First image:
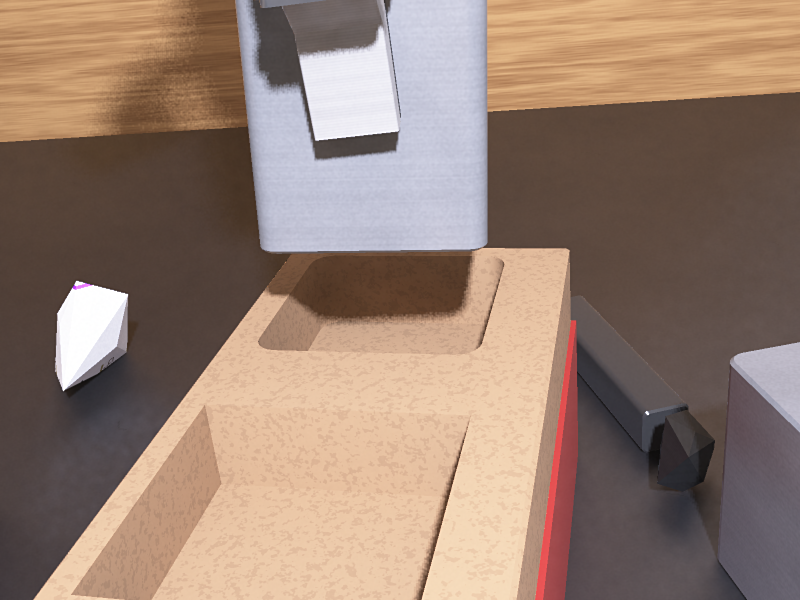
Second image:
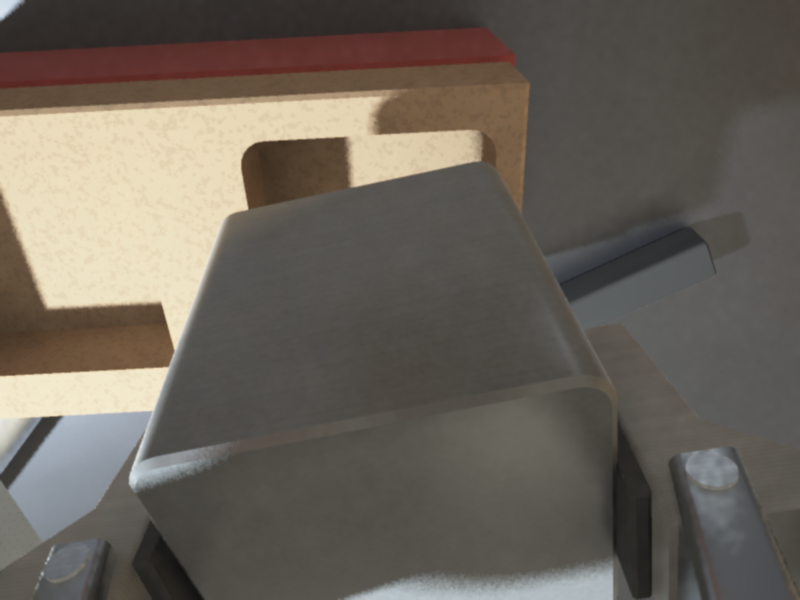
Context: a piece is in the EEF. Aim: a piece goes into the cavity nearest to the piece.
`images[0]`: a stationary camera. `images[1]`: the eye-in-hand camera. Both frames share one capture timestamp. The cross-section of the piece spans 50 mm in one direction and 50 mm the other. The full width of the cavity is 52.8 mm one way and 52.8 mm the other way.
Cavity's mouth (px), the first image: (387, 299)
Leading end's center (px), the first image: (380, 214)
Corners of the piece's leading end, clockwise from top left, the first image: (296, 184), (481, 181), (484, 251), (261, 253)
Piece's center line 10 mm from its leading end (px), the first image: (378, 174)
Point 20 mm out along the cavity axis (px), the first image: (379, 224)
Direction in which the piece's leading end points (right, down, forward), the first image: [0.04, 0.91, 0.42]
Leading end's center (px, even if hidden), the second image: (383, 303)
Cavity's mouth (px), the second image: (375, 252)
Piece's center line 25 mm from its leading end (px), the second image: (391, 388)
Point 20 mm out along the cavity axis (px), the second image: (375, 298)
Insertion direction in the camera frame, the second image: [-0.03, -0.52, 0.86]
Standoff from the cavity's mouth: 22.0 mm
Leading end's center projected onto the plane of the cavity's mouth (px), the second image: (382, 252)
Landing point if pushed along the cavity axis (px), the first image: (389, 296)
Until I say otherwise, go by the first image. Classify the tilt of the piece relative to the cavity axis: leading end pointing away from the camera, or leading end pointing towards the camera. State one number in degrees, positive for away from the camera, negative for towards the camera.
-1.3
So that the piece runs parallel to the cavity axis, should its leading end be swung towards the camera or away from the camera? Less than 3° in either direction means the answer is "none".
none
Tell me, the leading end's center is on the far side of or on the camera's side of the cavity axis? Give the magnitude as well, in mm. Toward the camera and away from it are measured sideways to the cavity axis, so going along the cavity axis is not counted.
1.5 mm to the far side
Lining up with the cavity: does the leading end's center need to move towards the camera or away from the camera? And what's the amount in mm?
1.5 mm towards
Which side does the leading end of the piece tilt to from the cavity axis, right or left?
Left
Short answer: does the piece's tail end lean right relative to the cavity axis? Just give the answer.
Yes
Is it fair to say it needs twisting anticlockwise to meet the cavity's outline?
No
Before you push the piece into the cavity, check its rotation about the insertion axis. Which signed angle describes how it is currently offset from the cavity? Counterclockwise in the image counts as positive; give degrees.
+8.7°
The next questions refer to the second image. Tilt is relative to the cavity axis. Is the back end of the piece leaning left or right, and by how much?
Right, 2.2°
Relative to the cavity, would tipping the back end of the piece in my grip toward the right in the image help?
No
